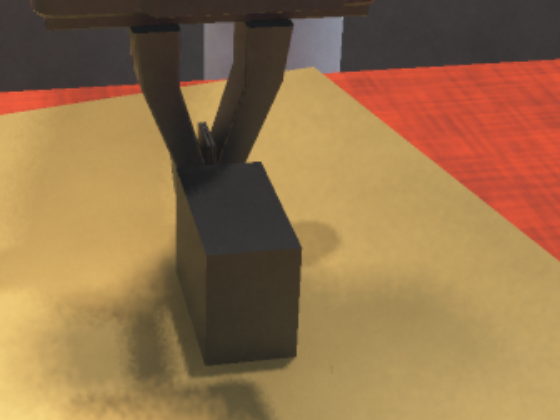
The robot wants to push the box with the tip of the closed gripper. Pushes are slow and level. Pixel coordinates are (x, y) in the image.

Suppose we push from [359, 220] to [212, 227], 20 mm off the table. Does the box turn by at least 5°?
Yes.
